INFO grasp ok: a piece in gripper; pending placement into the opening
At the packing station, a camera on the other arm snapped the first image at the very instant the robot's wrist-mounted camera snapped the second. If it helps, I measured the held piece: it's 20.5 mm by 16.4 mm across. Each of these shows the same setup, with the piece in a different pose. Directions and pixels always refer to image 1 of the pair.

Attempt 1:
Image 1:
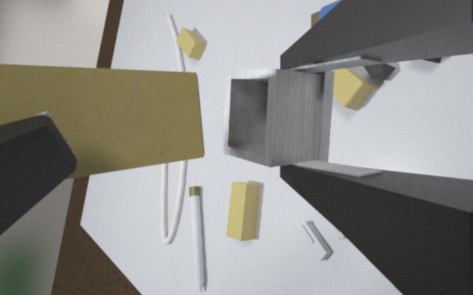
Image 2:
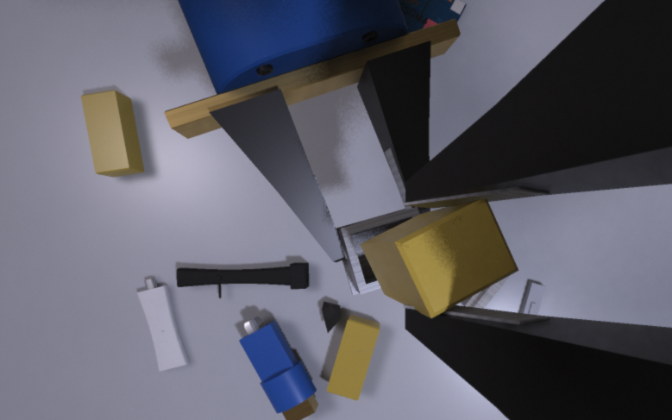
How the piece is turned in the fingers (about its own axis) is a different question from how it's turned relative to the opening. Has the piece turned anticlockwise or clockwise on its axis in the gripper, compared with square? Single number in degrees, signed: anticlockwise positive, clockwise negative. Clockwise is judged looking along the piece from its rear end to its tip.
+26

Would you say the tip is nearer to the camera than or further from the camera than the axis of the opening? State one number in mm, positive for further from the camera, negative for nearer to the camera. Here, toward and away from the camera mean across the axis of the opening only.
+2
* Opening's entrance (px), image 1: (246, 115)
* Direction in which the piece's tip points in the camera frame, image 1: [0.74, -0.06, 0.67]

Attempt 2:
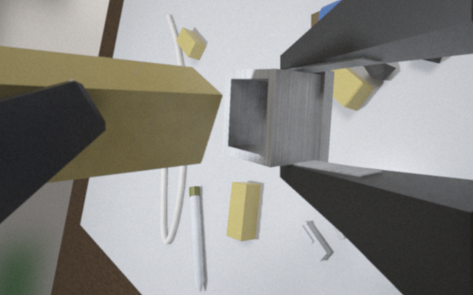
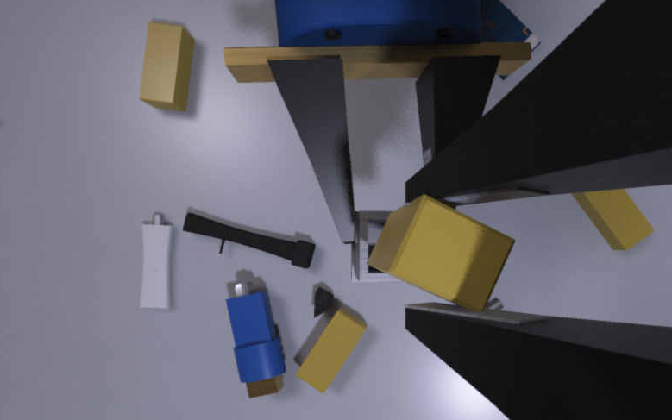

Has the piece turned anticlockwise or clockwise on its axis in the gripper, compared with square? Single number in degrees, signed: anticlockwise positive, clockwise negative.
-25

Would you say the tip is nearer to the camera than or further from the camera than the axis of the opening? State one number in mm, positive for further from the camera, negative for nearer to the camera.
+2
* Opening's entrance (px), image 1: (246, 115)
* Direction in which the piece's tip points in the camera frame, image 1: [0.72, -0.01, 0.69]
